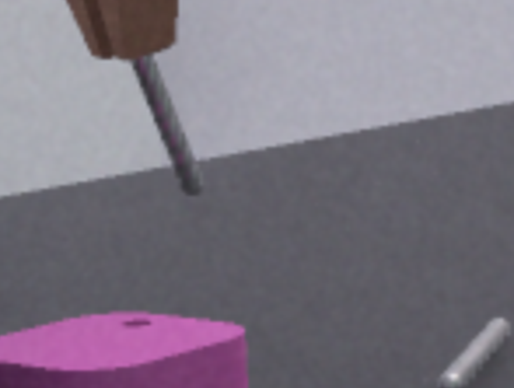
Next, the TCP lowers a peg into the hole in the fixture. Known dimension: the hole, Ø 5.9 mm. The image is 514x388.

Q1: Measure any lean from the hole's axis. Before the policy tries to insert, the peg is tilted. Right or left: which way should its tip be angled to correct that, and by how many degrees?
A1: Left, 18 degrees
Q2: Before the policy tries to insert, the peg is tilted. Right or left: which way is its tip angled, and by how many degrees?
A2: Right, 18 degrees
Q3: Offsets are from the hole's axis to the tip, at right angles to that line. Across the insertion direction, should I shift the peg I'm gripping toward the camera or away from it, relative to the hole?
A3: I should shift it toward the camera.
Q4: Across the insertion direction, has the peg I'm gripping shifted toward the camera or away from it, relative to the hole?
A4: It has shifted away from the camera.
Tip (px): (197, 194)
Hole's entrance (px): (136, 323)
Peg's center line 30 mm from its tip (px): (145, 67)
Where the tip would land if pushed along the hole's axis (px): (200, 262)
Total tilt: 21°
